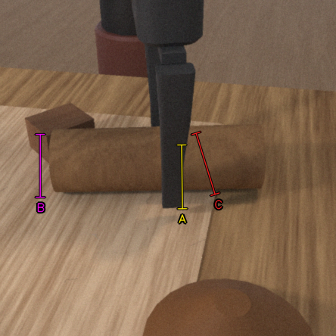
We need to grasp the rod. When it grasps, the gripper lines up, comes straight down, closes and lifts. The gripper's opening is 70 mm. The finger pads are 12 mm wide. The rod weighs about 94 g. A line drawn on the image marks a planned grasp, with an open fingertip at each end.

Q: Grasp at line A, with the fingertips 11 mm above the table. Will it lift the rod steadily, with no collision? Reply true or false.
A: true
